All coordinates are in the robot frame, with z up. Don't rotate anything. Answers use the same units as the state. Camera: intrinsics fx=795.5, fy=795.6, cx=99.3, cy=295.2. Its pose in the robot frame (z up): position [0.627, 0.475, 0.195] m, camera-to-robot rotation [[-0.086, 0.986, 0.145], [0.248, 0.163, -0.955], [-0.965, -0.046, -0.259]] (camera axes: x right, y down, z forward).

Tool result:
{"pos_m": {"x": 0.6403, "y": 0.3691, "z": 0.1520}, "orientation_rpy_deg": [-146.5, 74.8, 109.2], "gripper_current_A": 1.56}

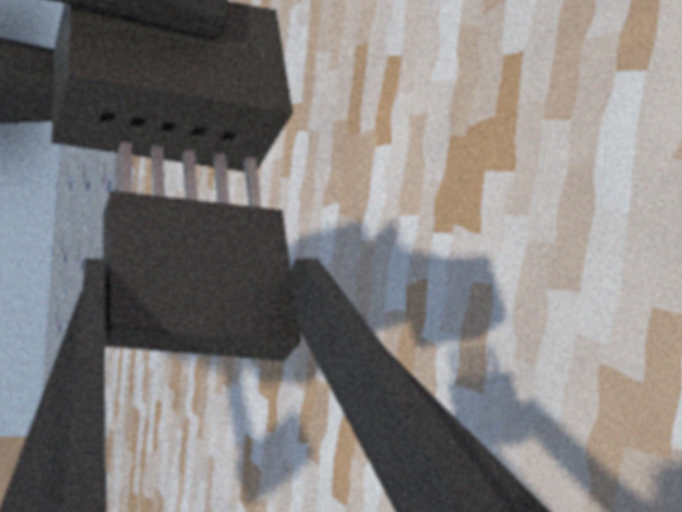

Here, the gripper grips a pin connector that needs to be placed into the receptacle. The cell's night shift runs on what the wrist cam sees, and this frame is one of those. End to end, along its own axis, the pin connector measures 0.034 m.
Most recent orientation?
[-146.5, 74.8, 109.2]
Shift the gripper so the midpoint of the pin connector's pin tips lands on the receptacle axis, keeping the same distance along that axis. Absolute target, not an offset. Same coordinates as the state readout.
{"x": 0.6404, "y": 0.3685, "z": 0.1547}
